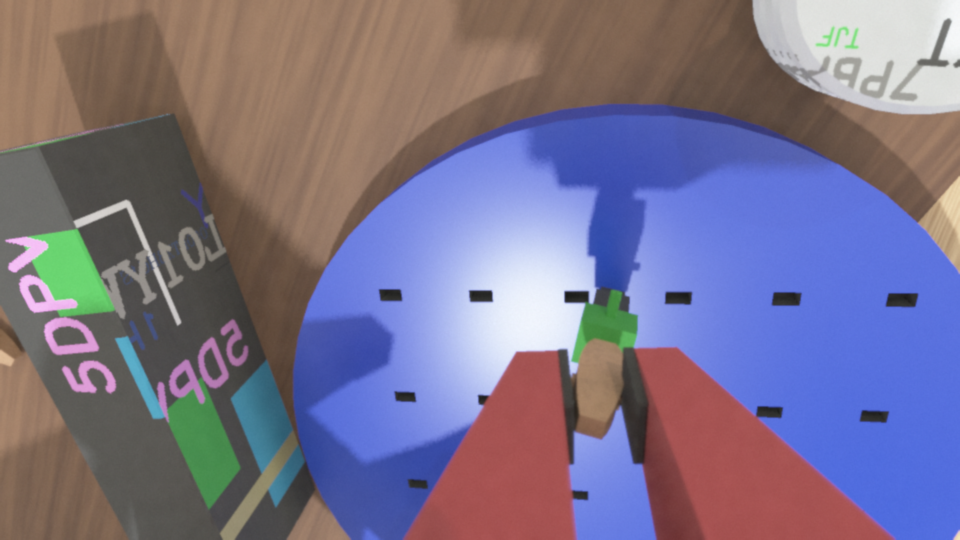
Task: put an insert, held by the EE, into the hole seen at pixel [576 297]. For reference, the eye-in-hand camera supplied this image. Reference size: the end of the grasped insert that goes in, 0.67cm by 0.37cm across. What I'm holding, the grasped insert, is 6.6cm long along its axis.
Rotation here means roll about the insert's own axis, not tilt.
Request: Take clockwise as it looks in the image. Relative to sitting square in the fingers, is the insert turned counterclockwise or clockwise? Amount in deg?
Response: 13.0 deg clockwise
